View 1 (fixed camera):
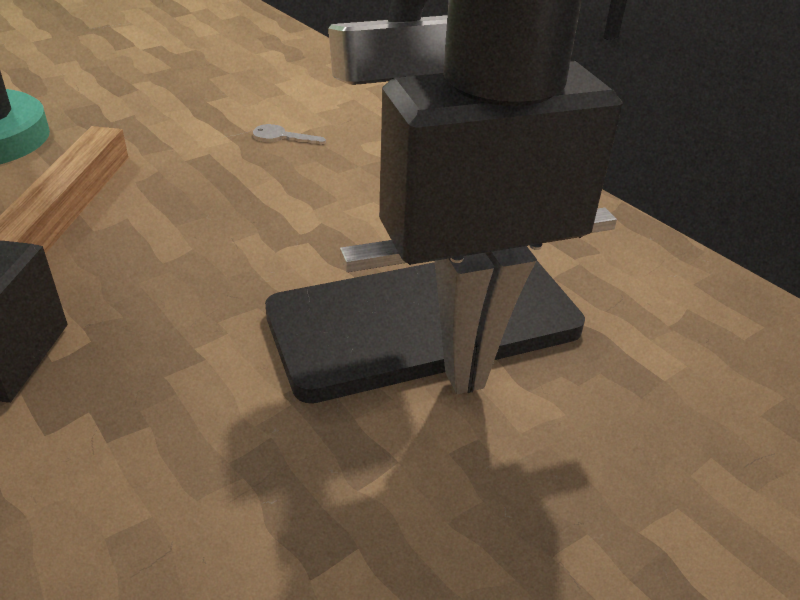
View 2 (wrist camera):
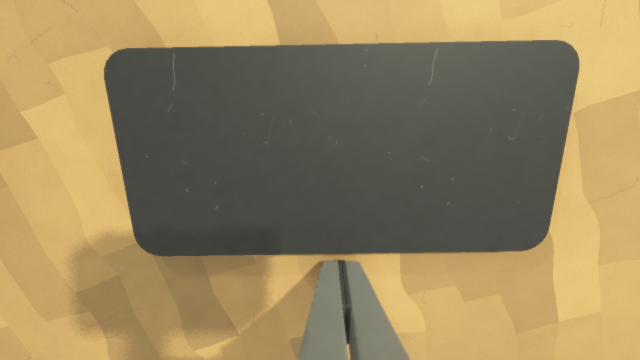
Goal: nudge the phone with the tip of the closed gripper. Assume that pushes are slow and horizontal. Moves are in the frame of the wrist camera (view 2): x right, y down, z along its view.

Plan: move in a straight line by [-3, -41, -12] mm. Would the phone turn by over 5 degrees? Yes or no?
No
